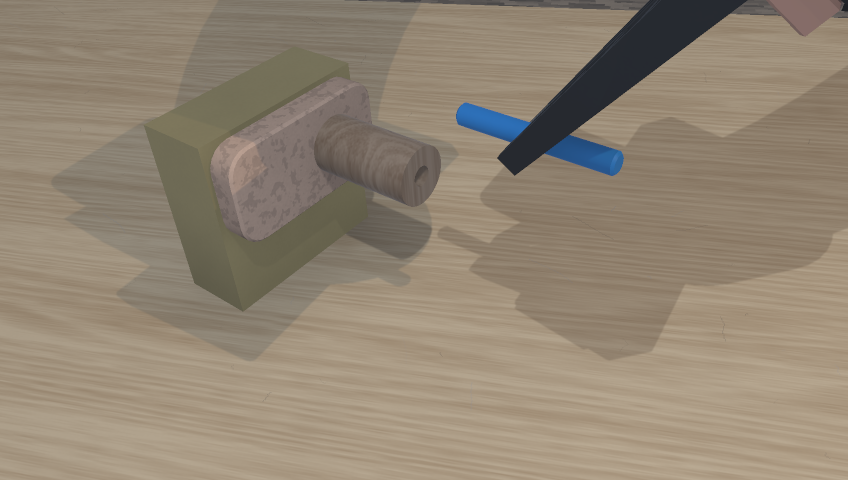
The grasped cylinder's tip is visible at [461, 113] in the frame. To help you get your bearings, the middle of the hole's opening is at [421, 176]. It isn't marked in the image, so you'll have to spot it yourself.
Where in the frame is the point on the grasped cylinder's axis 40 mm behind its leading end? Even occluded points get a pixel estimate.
[599, 158]
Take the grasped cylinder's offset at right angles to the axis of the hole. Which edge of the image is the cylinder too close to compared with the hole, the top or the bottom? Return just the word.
top
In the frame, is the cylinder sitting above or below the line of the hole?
Above
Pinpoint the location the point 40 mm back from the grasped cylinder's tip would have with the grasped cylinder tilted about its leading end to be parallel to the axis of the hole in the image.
[599, 158]
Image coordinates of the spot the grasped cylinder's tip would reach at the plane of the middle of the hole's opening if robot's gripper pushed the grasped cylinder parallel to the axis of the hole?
[414, 98]
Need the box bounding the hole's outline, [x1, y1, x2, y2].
[414, 165, 428, 186]
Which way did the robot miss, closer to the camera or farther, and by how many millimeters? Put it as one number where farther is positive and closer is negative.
-16.1 mm
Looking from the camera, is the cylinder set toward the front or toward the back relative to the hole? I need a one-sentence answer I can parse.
It is set toward the front.
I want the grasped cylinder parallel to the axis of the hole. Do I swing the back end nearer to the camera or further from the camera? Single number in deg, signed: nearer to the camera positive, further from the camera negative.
0
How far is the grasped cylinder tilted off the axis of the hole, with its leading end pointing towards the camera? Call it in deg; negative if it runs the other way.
0
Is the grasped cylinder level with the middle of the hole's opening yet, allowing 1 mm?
no
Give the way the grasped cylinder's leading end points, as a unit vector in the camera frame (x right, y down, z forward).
[-0.79, -0.34, 0.51]
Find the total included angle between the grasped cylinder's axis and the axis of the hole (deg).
0°
